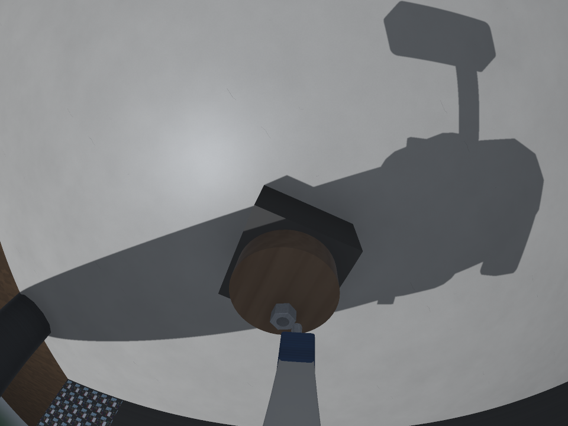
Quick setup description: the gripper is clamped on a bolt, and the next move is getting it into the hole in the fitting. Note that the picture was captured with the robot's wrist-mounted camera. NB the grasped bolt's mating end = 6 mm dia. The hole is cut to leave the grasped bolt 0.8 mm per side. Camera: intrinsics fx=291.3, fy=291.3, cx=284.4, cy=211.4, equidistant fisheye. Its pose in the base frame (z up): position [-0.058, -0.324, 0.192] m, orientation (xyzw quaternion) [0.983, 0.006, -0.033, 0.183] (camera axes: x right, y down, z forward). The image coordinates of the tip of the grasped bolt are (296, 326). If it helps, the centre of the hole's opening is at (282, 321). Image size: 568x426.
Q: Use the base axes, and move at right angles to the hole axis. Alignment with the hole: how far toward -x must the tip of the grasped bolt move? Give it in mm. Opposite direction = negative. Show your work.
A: Move to the right ≈ -8.2 mm, along [1.00, -0.05, 0.00]
Move further from the camera ≈ -0.5 mm, along [-0.05, -1.00, 0.00]
x: -8.2 × 1.0 + -0.5 × -0.05 = -8.2 mm
So: 8.2
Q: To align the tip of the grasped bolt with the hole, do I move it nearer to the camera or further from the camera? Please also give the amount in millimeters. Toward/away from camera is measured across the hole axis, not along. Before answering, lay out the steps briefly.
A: Leading end at (296, 326), hole at (282, 321)
Gap along the axis ≈ 2.5 mm
Pushed straight in, it lands at (296, 323)
Its miss has a component of 0.6 px further from the camera
Scale that way ≈ 1.24 px/mm
Offset = 0.6 / 1.24 = 0.5 mm
So: 0.5 mm nearer
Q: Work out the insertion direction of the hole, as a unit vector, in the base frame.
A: [0.00, 0.00, -1.00]
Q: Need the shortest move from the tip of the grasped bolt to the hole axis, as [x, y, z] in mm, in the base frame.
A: [-8.2, 0.9, 0.0]
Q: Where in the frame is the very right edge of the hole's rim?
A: (289, 322)
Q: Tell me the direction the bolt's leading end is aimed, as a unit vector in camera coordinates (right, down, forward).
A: [0.06, -0.35, 0.93]
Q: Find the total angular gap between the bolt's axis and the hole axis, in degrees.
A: 0
